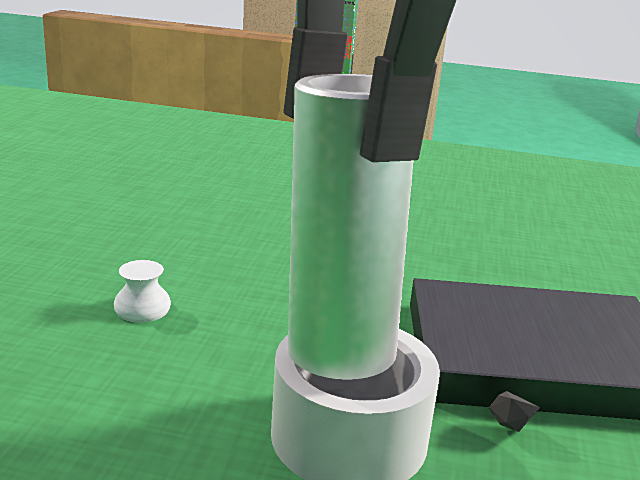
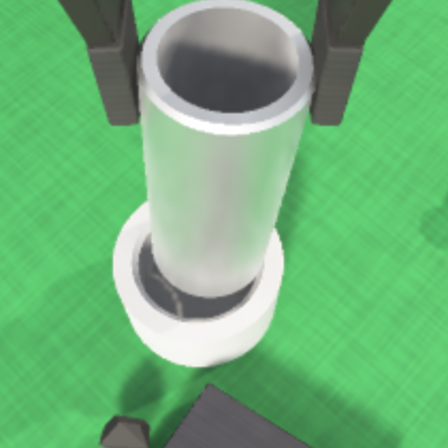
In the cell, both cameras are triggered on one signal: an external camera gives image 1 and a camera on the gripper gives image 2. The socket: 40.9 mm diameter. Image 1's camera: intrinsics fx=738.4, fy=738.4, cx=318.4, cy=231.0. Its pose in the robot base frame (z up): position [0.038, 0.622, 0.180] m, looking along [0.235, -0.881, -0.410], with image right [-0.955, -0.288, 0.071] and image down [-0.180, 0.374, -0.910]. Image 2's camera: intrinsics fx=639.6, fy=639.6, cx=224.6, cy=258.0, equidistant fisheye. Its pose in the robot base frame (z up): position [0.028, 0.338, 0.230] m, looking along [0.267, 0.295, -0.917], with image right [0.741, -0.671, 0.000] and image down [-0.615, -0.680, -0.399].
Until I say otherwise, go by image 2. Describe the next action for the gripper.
Swing the grasped pipe's top 4° to the left, pivoting on its tip. Move the grasped pipe 4.3 mm to the left and 3.9 mm nearer to the camera. Then guide it straight in.
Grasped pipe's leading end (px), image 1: (342, 349)
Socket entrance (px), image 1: (357, 361)
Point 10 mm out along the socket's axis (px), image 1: (360, 336)
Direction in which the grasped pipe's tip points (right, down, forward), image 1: [-0.04, 0.93, 0.36]
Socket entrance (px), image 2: (197, 259)
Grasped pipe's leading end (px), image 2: (209, 243)
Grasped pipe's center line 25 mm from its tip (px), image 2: (212, 208)
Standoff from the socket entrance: 3.5 mm
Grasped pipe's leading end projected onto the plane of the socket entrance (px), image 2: (209, 248)
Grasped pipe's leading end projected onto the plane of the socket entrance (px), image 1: (341, 358)
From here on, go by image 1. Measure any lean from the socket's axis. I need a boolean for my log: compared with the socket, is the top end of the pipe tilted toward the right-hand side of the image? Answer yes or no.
no
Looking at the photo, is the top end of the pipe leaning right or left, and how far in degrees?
Left, 2°
